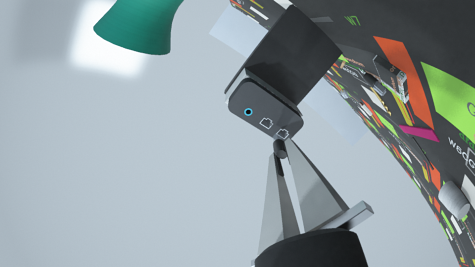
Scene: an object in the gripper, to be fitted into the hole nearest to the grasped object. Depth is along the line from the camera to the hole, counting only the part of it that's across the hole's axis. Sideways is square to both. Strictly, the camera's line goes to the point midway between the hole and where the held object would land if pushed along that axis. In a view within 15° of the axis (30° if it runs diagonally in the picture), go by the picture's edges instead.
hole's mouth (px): (282, 134)
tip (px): (278, 137)
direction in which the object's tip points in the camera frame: [0.08, -0.51, 0.86]
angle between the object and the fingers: 6°
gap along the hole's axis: 10.3 mm
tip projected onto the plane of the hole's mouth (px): (276, 132)
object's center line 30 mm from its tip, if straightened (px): (283, 154)
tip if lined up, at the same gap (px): (284, 139)
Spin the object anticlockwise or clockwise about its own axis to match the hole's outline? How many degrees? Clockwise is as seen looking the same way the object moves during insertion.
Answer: Can't tell exactly from this view: somewhere between 25° clockwise and 5° anticlockwise. A closer look or another angle would help.
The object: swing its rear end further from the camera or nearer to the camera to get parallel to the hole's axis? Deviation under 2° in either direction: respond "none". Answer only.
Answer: further
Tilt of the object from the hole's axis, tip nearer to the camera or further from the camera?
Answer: further
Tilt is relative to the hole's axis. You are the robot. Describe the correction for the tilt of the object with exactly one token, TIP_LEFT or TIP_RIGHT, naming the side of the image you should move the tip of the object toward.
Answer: TIP_LEFT
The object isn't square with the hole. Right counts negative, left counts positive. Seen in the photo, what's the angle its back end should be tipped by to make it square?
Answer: -3°
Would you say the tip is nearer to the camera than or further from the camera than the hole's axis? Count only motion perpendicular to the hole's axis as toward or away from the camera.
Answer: nearer
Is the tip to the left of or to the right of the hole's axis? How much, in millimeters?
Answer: left, 6.0 mm
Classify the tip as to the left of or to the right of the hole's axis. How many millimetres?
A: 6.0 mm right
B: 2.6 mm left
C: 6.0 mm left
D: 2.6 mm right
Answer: C
